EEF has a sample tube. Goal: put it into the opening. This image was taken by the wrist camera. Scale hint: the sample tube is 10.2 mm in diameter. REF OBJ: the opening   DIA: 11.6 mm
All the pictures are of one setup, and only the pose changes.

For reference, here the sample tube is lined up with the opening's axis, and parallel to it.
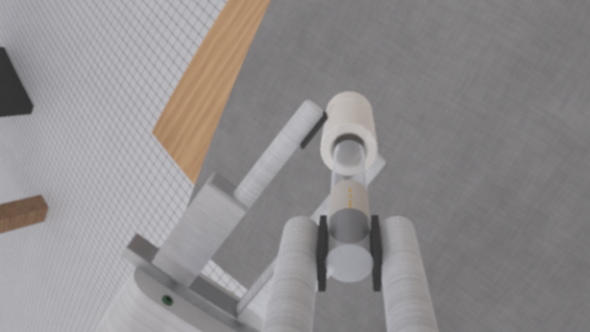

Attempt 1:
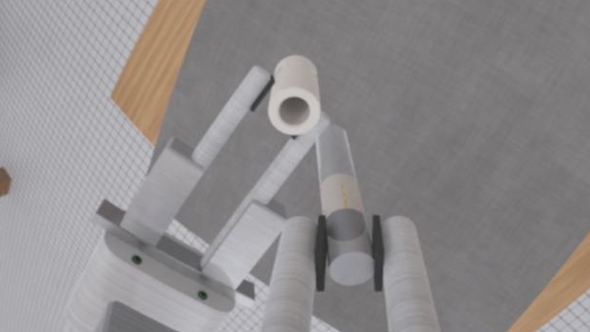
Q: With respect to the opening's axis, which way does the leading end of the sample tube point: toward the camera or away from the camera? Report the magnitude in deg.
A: toward, 1°
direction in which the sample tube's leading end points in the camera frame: [-0.13, -0.46, 0.88]

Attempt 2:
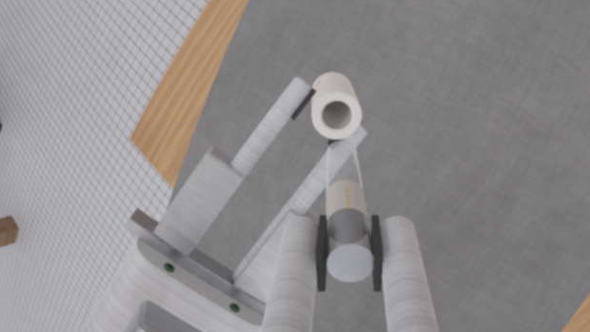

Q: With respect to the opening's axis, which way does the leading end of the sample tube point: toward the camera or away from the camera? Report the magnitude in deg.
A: toward, 2°
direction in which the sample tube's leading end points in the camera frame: [-0.07, -0.35, 0.93]

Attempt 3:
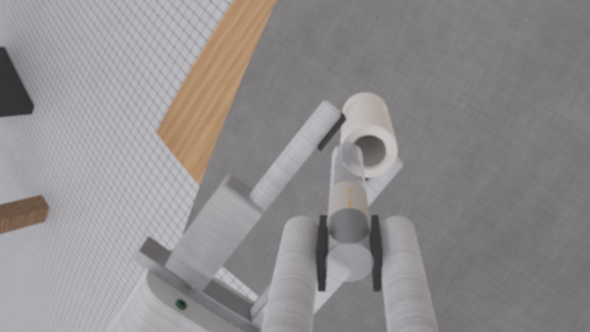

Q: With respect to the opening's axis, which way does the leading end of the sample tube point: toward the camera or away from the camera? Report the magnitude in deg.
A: away, 1°
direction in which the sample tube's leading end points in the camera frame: [-0.04, -0.33, 0.94]

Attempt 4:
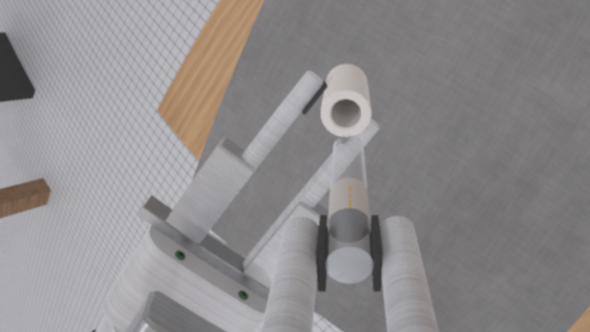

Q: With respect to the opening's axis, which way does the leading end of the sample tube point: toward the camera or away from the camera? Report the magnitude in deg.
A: 0°
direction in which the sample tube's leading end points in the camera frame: [-0.03, -0.39, 0.92]

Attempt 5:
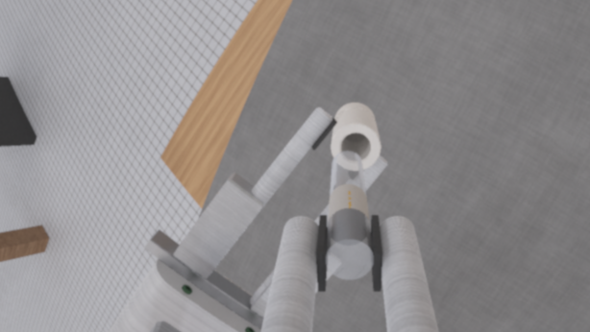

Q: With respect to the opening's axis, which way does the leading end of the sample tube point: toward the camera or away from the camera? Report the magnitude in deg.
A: 0°
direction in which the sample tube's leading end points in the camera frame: [-0.04, -0.27, 0.96]

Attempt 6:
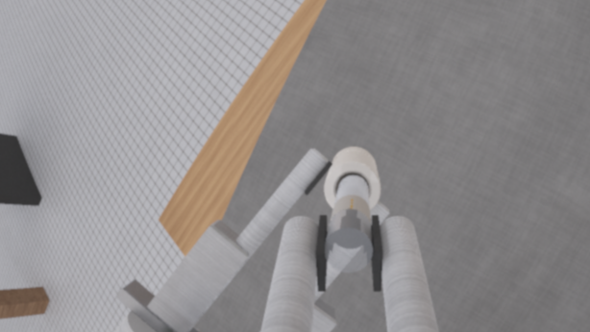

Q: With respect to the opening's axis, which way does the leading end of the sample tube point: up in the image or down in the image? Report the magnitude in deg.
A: 0°
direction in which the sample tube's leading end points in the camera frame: [0.00, -0.10, 1.00]

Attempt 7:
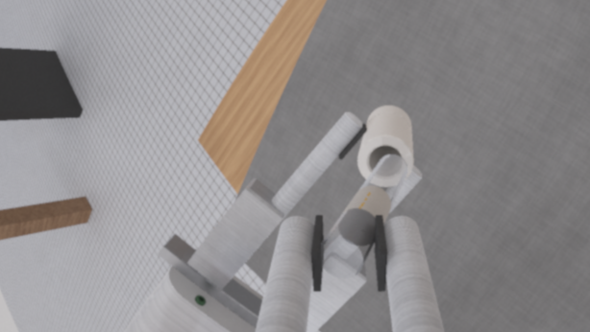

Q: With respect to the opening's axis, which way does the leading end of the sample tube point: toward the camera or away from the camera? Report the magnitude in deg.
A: away, 3°
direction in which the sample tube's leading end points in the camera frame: [0.25, -0.25, 0.94]
